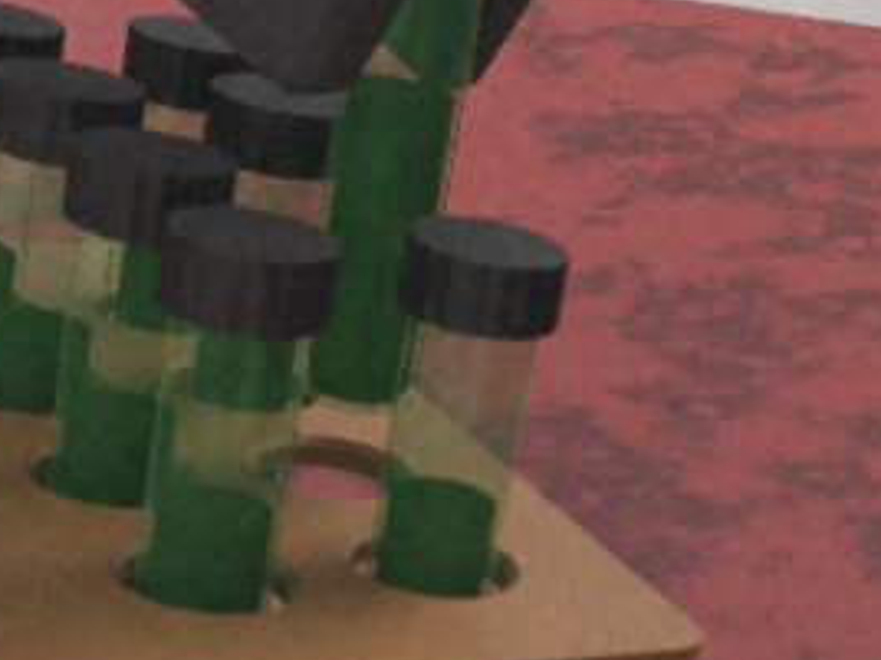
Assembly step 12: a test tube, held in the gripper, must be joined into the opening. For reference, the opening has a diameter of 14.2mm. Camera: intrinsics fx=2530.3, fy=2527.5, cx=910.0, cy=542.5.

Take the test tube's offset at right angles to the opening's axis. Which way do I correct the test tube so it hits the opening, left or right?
left
